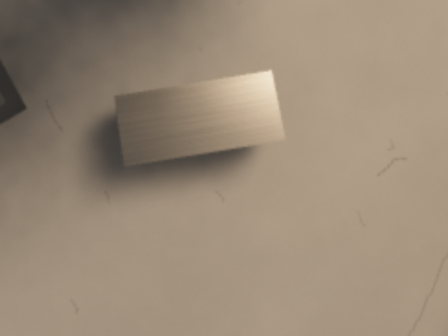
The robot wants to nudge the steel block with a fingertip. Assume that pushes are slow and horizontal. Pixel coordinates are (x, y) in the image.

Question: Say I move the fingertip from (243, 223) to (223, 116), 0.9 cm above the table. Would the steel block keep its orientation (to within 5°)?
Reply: No.
